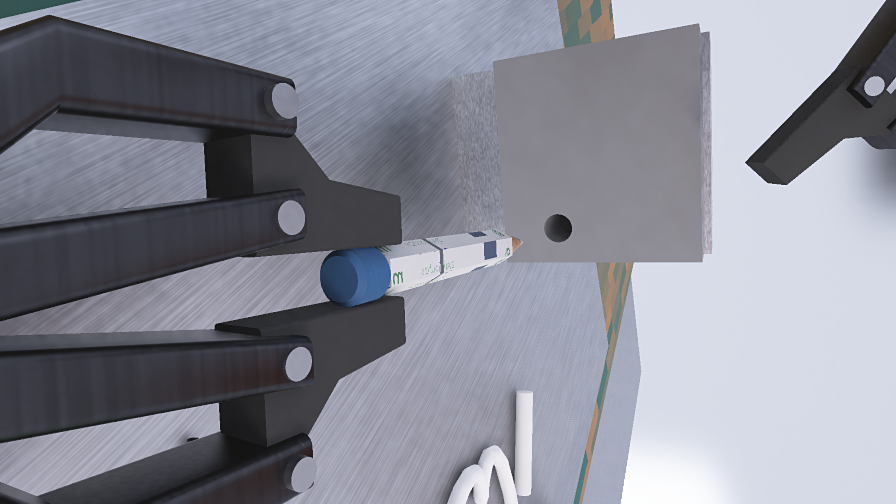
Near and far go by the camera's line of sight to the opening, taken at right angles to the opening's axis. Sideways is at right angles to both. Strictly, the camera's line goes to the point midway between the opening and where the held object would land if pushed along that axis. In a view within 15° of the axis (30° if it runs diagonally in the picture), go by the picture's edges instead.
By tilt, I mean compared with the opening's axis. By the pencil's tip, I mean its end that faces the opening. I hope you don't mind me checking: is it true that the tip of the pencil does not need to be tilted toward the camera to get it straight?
No
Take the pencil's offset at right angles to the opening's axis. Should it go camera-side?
Yes.
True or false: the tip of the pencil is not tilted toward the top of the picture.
True
